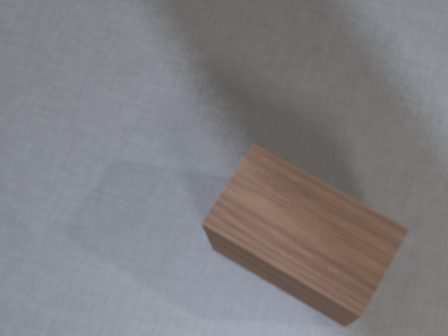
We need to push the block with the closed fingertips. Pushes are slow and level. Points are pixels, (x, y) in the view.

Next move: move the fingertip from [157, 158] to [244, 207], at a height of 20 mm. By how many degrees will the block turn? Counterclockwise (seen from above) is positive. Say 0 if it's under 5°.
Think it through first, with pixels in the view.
In the view, it goes mostly right.
The center of mass is at [301, 240].
The push's line passes through the center of mass.
Pushing right, through the center of mass, slides it with almost no turn.
Answer: 0
